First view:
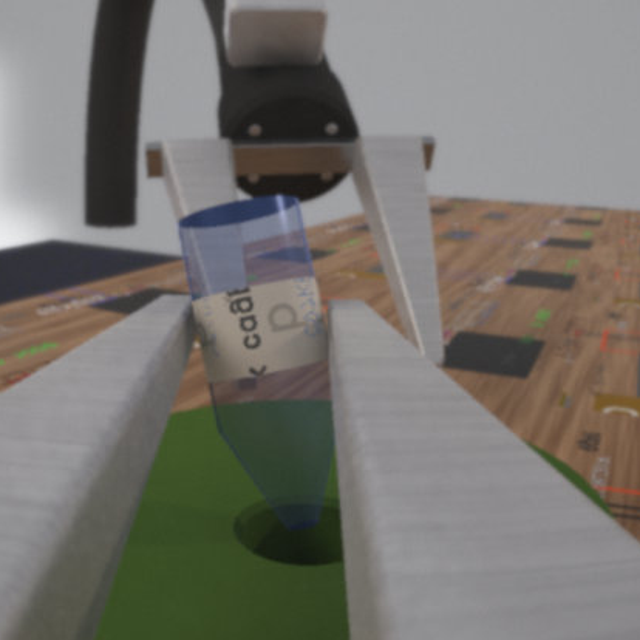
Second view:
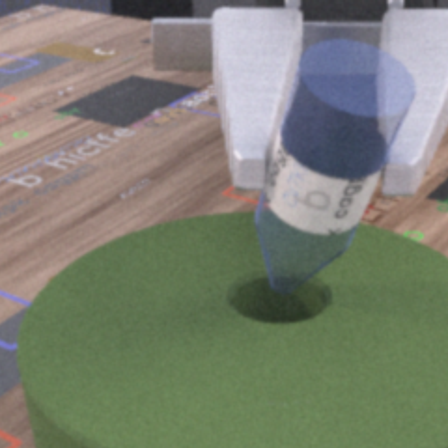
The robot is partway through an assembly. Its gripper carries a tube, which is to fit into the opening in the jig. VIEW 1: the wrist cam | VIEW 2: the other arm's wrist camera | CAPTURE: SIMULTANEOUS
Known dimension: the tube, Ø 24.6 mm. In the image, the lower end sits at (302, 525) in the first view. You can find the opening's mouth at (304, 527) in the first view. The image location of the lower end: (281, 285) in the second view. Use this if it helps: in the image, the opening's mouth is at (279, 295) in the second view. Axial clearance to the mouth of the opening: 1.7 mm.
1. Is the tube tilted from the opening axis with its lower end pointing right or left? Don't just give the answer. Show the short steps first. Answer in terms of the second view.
Lower end at (281, 285)
50 mm back along its center line: (337, 131)
If it were straight, that would be at (290, 93)
The difference has a component of 47.9 px right
At about 4.51 px/mm, that's 47.9 / 4.51 = 10.6 mm
Its top leans asin(10.6 / 50) = 12° that way, so its lower end points left
So: left
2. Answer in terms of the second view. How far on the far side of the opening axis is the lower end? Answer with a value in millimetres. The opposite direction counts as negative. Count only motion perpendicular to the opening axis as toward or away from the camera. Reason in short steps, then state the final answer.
The second view: lower end at (281, 285), opening at (279, 295)
The first view: lower end at (302, 525), opening at (304, 527)
Let g be the gap along the axis, d the offset away from the second view's camera, and s the offset to the right in the second view
s ≈ 0.6 mm
In the second view it looks 2.5 mm out along the axis: 0.86 g + 0.51 d = 2.5
In the first view it looks 0.5 mm out along the axis: 0.86 g - 0.51 d - 0.05 s = 0.5
Solving: g = 1.8 mm, d = 1.9 mm
So: +1.9
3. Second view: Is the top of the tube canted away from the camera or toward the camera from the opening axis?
toward
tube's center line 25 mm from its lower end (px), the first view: (276, 403)
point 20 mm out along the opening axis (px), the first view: (308, 438)
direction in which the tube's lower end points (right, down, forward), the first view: [0.20, 0.96, -0.17]
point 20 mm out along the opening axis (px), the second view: (282, 226)
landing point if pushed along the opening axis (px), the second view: (281, 291)
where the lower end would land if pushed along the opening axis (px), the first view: (302, 532)
